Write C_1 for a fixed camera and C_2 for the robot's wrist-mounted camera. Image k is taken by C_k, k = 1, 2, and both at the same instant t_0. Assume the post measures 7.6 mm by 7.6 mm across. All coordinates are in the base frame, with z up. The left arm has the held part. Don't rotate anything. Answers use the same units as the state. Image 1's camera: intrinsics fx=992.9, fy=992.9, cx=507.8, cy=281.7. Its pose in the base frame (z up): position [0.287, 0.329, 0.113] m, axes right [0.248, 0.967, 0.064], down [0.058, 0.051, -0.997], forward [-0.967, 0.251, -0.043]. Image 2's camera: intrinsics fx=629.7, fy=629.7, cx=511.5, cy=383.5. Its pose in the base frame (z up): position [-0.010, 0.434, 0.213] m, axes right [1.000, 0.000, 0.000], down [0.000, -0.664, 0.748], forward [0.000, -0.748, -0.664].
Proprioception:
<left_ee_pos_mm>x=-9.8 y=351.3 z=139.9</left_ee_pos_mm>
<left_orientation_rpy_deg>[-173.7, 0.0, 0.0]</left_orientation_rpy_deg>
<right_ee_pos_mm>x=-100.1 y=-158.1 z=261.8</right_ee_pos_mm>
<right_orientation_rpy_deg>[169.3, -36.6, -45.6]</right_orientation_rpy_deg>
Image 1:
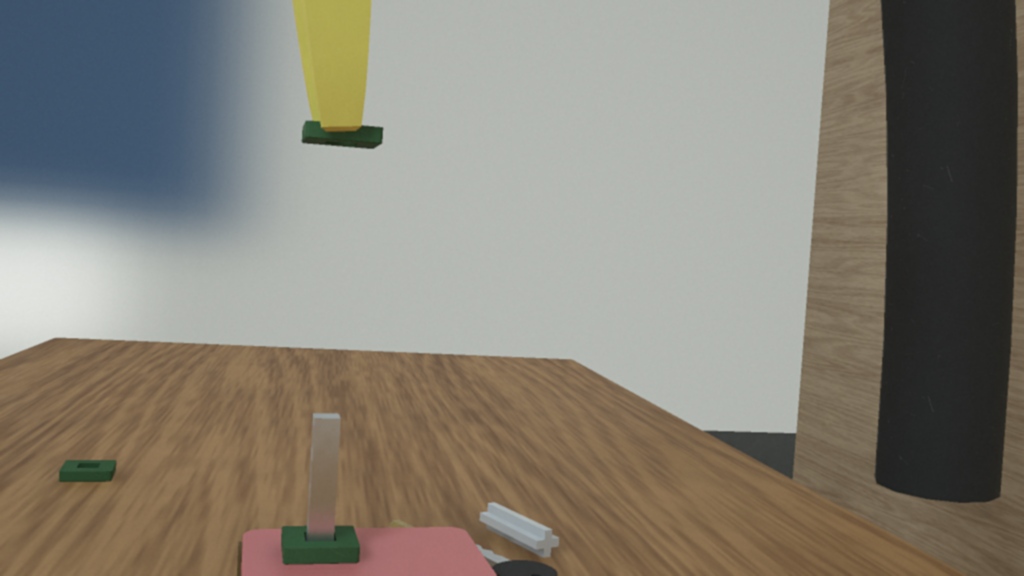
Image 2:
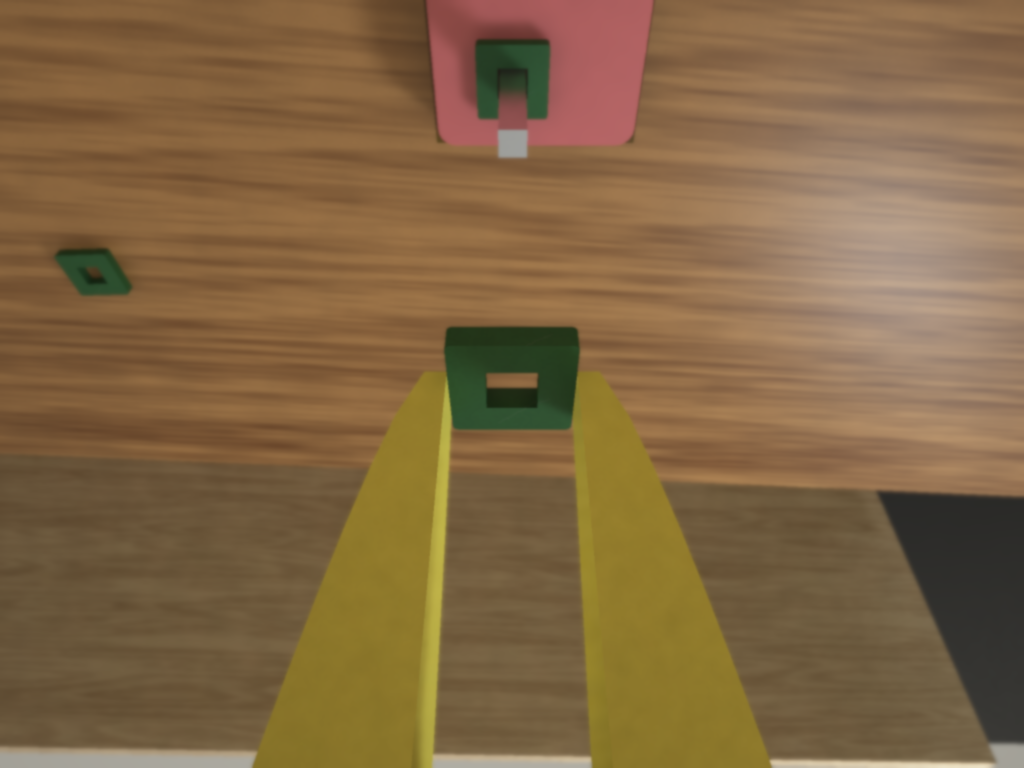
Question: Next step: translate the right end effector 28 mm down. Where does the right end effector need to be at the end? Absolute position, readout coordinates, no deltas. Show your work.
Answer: Now at x=-100.1 y=-158.1 z=261.8
Move by x=0.0 y=0.0 z=-28.0
x: -100.1 + 0.0 = -100.1
y: -158.1 + 0.0 = -158.1
z: 261.8 - 28.0 = 233.8
=> x=-100.1 y=-158.1 z=233.8
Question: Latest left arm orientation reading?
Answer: [-173.7, 0.0, 0.0]
